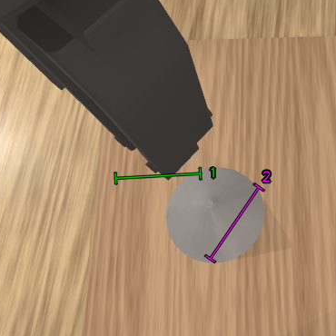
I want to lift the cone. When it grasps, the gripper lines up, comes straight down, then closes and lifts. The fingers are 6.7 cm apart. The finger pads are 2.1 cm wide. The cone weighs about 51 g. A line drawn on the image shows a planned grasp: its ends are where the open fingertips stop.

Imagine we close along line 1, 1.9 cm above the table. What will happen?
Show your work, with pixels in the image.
Open fingertips: [115, 178] and [200, 173]
Way in: clear.
Between the pads: nothing. They close 0.3 cm short of it.
Answer: The fingers miss it, and close on air.
